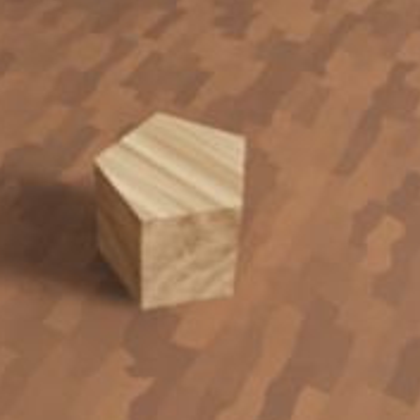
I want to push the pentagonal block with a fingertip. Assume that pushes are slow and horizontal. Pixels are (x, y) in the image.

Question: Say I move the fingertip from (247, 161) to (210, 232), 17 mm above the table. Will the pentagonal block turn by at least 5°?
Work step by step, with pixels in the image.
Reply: In the image, it goes mostly down.
The center of mass is at (174, 212). Projected to the push's height, it's at (174, 223).
The push's line passes right of the center of mass.
Pushing down, right of the center of mass, turns it clockwise.
Answer: Yes.
